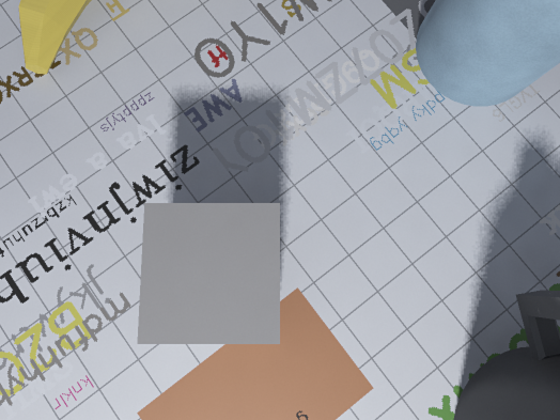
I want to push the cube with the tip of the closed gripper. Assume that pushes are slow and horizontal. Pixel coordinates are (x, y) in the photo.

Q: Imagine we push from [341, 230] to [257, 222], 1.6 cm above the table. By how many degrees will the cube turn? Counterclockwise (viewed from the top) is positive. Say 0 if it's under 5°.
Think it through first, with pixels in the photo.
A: In the photo, it goes mostly left.
The center of mass is at [217, 272].
The push's line passes above the center of mass.
Pushing left, above the center of mass, turns it counterclockwise.
Answer: 35
